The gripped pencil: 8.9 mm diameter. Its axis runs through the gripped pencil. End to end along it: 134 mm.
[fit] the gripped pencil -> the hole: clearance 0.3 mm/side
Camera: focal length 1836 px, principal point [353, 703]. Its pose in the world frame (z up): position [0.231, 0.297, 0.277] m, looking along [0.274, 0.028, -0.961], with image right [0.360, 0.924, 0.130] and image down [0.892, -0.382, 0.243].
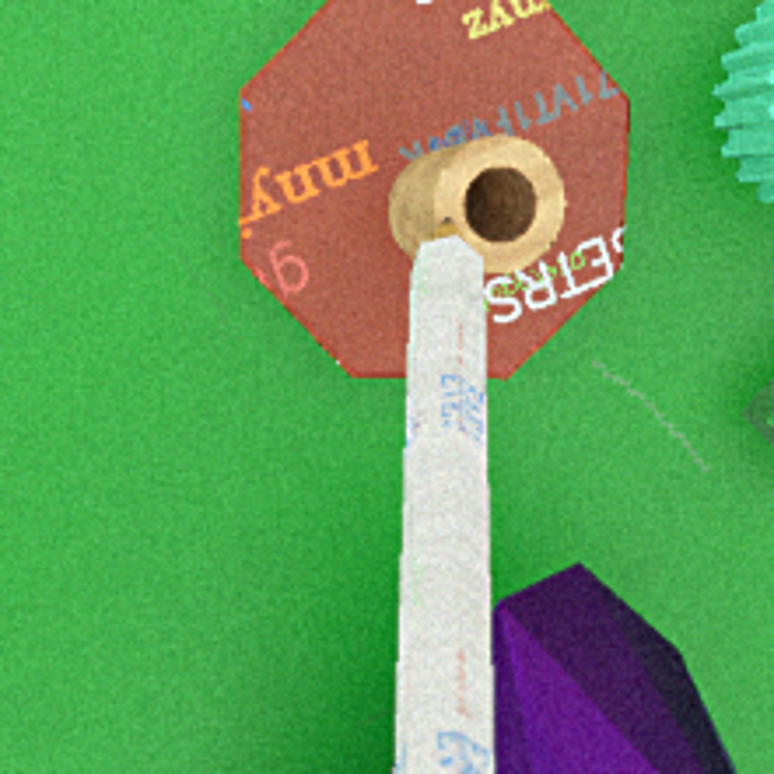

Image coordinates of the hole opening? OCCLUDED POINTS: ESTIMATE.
[500, 204]

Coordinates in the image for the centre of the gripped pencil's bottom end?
[447, 220]

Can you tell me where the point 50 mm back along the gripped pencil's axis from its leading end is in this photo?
[445, 467]

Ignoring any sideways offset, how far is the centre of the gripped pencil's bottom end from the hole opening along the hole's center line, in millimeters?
Can't tell exactly when looking along the axis: roughly 0 to 21 mm. A side view would help.

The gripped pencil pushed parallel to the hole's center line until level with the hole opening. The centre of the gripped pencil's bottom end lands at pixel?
[443, 220]

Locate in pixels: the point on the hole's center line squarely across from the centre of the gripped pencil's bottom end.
[505, 204]

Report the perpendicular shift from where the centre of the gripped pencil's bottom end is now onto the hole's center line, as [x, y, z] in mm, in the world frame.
[0.9, 7.4, 0.0]

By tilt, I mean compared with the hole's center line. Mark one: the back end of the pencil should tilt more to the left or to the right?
right

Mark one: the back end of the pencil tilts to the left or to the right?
left

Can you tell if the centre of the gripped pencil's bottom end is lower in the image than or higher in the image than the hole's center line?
lower

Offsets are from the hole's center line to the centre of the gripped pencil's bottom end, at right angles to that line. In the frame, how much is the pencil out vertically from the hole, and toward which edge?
2 mm, toward the bottom edge

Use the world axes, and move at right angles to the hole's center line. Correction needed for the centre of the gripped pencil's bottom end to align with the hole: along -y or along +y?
+y

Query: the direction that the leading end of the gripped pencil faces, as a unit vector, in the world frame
[-0.42, 0.32, -0.85]

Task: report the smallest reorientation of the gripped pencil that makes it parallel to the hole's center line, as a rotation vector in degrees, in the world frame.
[-20, -25, 0]

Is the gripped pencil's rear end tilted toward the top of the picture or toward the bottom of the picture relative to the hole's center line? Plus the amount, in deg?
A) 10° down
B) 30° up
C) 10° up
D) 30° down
D

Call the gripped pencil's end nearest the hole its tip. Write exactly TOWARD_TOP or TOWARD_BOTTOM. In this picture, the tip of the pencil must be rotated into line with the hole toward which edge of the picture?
TOWARD_BOTTOM
